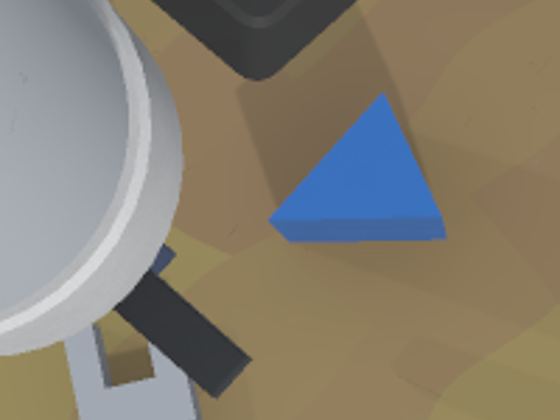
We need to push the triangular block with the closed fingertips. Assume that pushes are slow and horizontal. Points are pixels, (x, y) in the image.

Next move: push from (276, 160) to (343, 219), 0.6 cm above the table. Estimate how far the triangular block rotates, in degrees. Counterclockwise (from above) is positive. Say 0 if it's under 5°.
35
